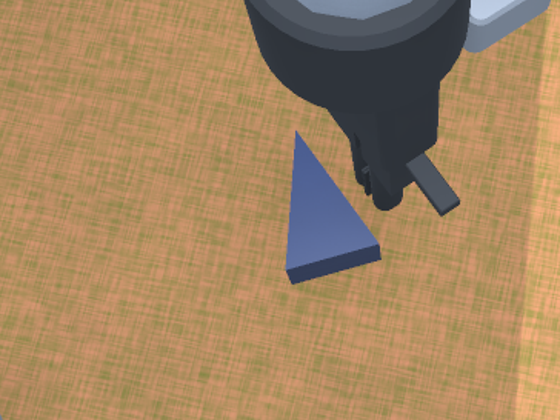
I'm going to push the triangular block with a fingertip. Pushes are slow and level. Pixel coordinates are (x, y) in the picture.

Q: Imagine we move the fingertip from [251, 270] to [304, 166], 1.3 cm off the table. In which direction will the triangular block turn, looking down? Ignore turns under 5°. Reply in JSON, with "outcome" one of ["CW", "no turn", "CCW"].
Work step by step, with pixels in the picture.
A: In the picture, it goes mostly up.
The center of mass is at [322, 222].
The push's line passes left of the center of mass.
Pushing up, left of the center of mass, turns it clockwise.
Answer: {"outcome": "CW"}
